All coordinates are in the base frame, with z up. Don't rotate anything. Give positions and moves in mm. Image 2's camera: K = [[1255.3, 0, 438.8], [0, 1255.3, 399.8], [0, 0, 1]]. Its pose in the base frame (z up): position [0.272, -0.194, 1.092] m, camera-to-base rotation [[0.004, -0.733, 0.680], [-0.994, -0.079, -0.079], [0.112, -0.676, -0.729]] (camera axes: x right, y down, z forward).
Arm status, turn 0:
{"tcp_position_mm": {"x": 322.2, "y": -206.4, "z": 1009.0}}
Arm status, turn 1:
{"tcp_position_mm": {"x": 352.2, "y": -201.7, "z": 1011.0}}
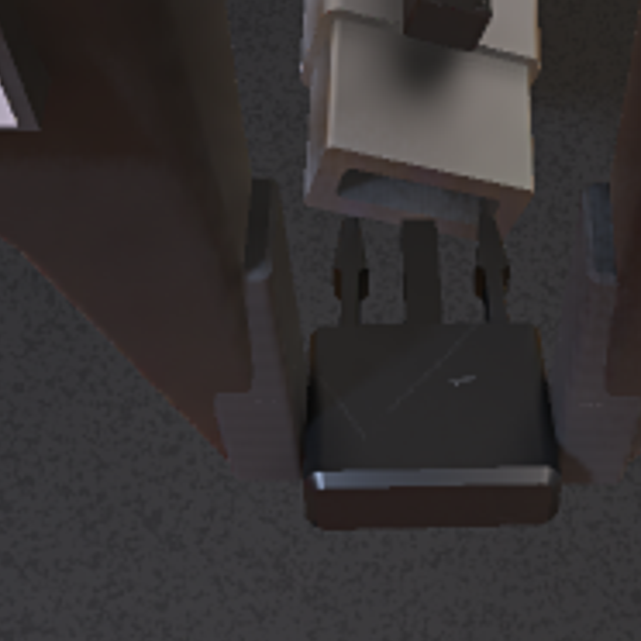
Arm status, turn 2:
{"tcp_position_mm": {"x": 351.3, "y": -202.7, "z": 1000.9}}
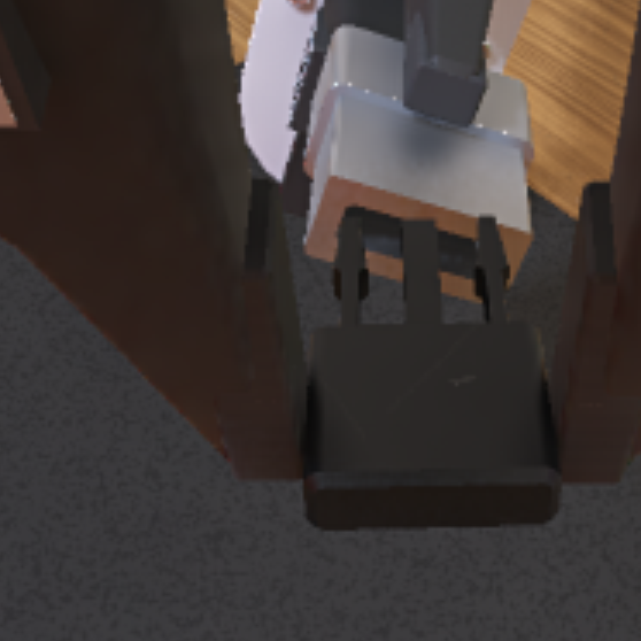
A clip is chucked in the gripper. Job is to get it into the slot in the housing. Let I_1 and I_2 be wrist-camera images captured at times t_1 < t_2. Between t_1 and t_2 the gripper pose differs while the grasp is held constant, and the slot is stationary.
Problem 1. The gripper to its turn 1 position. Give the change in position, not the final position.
{"x": 0.9, "y": 1.0, "z": 10.1}
